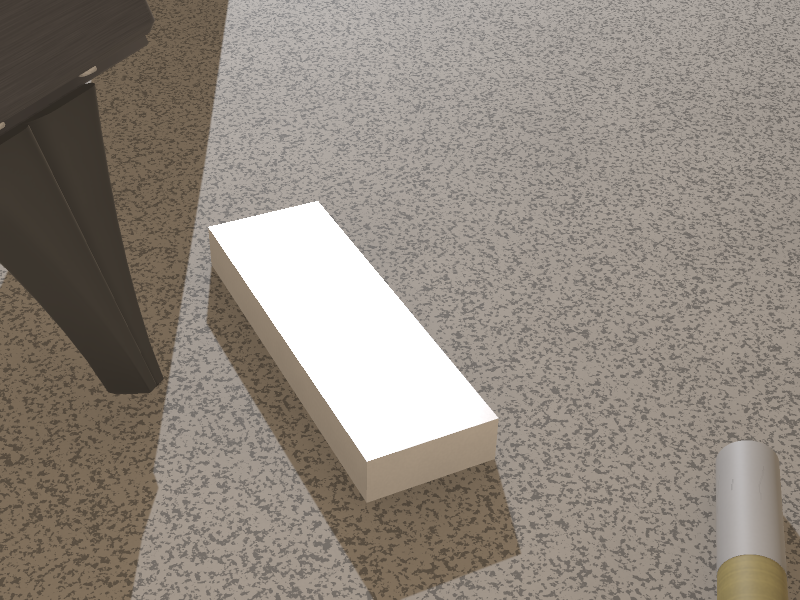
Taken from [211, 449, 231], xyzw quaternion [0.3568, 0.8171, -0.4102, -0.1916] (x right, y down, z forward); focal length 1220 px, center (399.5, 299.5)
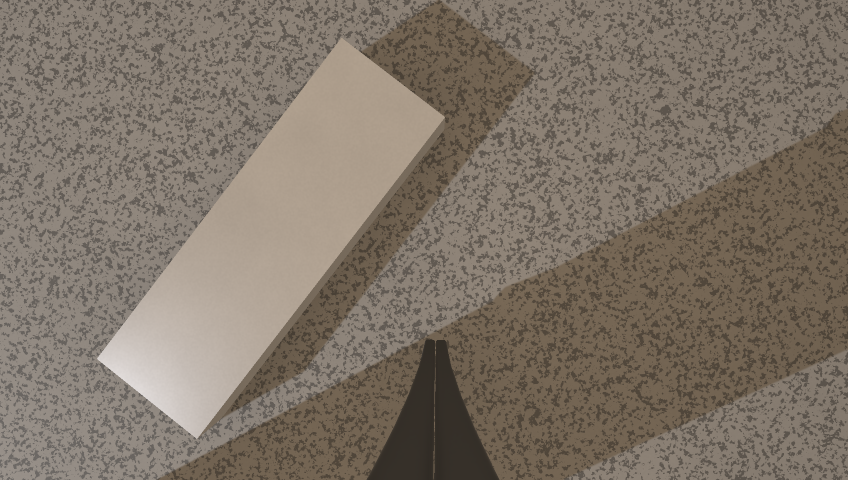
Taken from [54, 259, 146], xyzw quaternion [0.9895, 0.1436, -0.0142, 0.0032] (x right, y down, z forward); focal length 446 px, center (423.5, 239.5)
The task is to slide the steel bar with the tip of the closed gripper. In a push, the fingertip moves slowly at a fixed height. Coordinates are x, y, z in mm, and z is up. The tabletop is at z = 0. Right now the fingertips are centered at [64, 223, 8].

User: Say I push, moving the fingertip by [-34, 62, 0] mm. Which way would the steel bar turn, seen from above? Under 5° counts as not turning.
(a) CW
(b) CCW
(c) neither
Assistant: b
